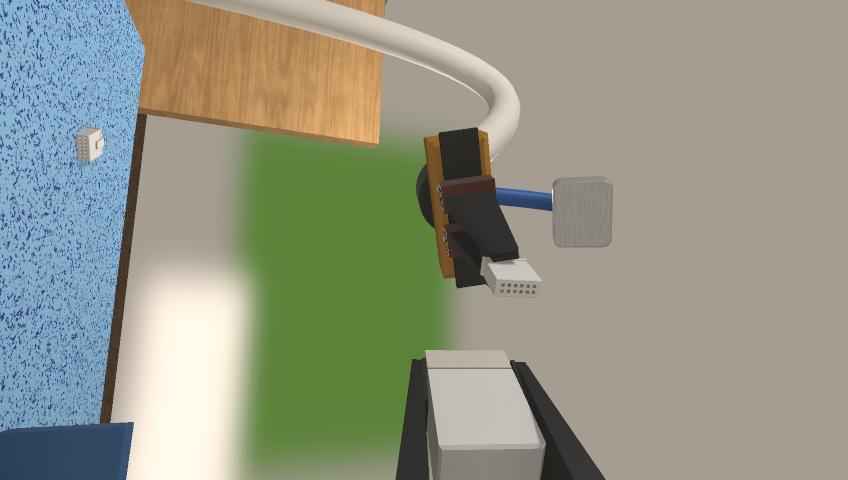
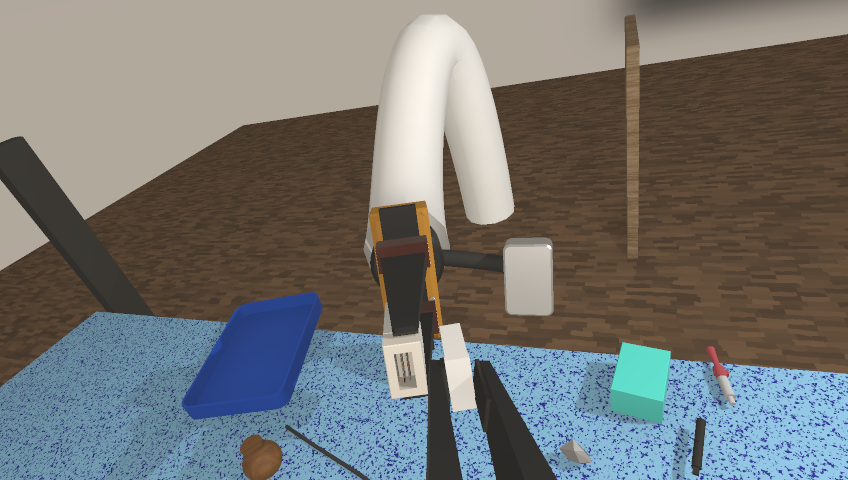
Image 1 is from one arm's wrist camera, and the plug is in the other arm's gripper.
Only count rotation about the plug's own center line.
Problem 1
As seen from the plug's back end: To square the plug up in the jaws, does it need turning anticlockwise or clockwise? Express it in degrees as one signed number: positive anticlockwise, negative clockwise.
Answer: -12
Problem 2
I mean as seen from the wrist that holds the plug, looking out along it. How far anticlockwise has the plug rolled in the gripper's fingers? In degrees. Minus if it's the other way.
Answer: 12
